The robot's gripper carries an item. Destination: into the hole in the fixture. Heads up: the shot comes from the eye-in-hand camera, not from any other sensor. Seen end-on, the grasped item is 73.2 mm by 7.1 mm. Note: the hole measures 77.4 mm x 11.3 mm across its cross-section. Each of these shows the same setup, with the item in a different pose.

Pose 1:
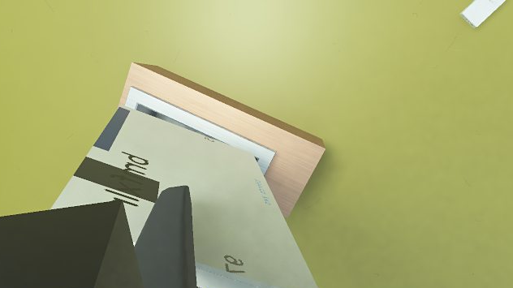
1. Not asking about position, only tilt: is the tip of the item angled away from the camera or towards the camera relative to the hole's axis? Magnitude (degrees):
11 degrees away

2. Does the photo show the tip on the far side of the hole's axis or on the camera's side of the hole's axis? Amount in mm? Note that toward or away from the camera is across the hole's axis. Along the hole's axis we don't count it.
4.5 mm to the camera's side

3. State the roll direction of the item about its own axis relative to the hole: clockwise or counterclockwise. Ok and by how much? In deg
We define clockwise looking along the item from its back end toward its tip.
0 degrees

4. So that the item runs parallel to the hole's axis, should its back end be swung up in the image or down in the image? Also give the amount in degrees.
15 degrees up

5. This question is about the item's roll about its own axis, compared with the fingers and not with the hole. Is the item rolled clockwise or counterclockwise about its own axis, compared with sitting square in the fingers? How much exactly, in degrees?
29 degrees clockwise
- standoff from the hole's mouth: 23.2 mm

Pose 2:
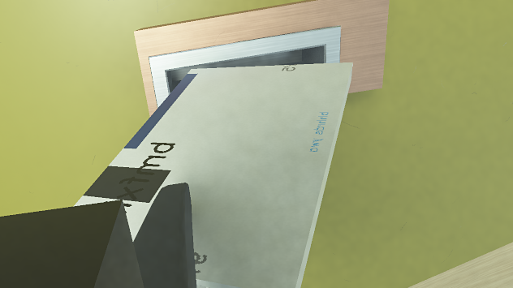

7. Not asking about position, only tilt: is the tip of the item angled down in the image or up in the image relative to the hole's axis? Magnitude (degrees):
17 degrees up

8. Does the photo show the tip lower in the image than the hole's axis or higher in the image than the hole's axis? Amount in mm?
1.2 mm higher

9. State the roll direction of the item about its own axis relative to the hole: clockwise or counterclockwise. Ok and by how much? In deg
0 degrees

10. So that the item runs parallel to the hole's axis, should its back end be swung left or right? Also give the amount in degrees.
22 degrees right

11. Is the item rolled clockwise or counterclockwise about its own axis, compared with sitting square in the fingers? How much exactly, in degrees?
3 degrees clockwise

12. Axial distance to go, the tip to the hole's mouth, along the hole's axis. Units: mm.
Can't tell exactly when looking along the axis: about 10 to 33 mm. A look from the side would help.

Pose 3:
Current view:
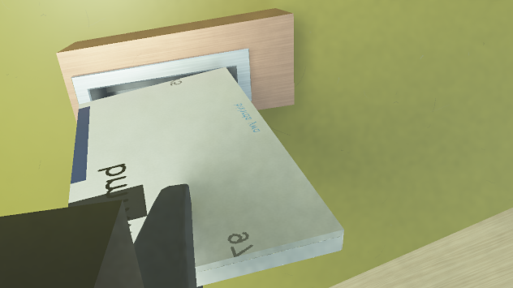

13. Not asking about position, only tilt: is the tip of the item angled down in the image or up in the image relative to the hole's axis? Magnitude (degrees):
8 degrees up

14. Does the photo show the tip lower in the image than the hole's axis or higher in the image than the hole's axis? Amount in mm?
2.6 mm higher

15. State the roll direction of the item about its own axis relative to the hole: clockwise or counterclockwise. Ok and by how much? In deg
3 degrees counterclockwise

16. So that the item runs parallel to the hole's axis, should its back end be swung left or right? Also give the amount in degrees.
9 degrees left

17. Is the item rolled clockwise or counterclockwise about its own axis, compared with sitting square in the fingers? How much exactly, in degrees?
4 degrees counterclockwise

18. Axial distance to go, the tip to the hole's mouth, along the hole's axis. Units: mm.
Can't tell exactly when looking along the axis: about 10 to 34 mm. A look from the side would help.

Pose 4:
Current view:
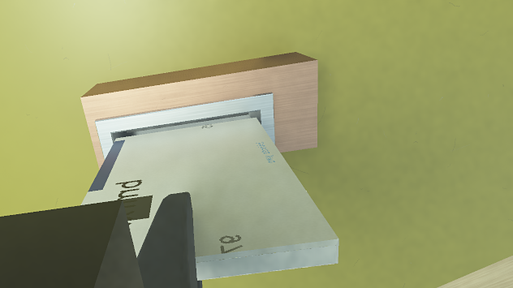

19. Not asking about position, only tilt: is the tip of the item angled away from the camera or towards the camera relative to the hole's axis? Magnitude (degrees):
0 degrees

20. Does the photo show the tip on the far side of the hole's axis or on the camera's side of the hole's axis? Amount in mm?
0.0 mm

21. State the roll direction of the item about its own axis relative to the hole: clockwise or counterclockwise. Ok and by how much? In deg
0 degrees

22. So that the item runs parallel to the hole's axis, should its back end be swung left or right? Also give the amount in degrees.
0 degrees

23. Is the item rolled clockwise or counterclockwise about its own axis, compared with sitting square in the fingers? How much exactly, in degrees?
0 degrees
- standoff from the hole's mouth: 1.6 mm

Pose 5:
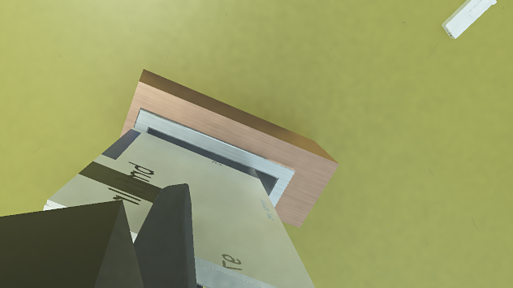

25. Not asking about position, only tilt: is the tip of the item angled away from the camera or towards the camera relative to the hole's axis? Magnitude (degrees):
8 degrees away

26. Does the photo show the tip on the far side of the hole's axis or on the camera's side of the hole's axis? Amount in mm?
6.3 mm to the camera's side

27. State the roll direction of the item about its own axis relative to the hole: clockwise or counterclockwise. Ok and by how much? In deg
0 degrees

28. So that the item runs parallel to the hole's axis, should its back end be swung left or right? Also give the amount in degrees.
3 degrees right

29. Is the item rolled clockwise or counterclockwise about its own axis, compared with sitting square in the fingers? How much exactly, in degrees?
30 degrees clockwise
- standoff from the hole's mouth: 4.8 mm

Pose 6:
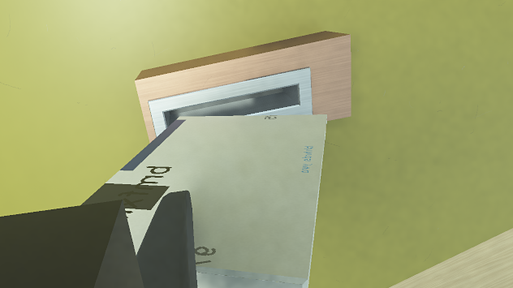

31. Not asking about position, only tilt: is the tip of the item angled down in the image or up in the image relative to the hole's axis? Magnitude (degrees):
4 degrees up

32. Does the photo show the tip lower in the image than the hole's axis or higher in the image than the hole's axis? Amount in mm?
0.7 mm higher

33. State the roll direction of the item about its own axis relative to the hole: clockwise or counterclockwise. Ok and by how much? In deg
6 degrees clockwise

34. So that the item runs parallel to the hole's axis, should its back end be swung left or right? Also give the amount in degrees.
19 degrees right

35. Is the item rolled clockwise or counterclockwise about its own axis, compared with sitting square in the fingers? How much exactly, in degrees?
3 degrees clockwise

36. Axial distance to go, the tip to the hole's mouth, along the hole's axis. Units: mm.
Can't tell exactly when looking along the axis: about 29 to 54 mm. A look from the side would help.

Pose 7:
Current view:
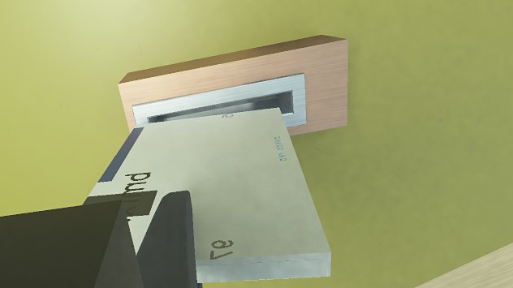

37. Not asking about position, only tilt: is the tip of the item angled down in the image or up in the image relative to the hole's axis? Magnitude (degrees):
3 degrees up

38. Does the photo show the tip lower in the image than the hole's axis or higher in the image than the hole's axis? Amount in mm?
0.4 mm lower

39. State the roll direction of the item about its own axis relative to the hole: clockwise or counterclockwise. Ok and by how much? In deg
2 degrees clockwise

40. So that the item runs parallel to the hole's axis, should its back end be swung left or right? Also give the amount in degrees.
6 degrees right

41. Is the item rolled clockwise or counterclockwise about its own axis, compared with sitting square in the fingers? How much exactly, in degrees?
0 degrees

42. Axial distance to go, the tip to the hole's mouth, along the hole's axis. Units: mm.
Can't tell exactly when looking along the axis: about 8 to 32 mm. A look from the side would help.
